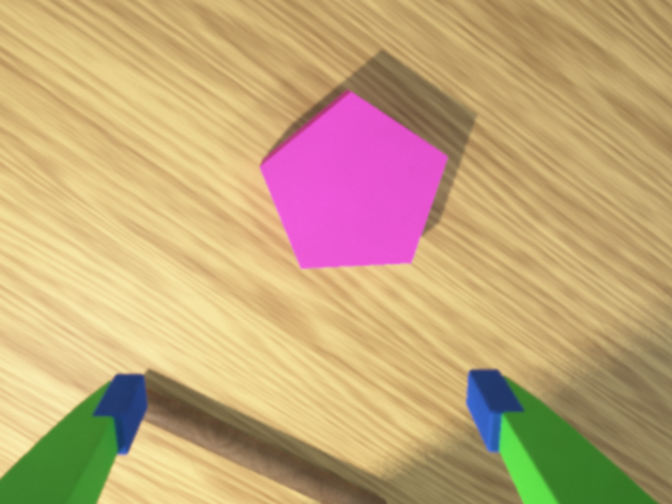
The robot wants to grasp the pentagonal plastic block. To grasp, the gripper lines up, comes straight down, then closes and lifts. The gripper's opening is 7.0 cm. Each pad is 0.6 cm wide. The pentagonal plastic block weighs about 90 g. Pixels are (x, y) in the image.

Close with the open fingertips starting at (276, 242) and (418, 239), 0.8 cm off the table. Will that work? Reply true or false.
true
